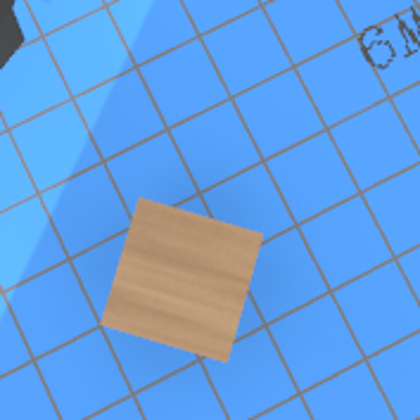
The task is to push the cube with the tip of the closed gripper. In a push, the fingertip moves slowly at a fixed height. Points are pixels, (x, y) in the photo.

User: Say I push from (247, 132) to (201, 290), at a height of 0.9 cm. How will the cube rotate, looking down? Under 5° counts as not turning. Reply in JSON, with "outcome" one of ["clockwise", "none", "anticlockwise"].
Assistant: {"outcome": "clockwise"}
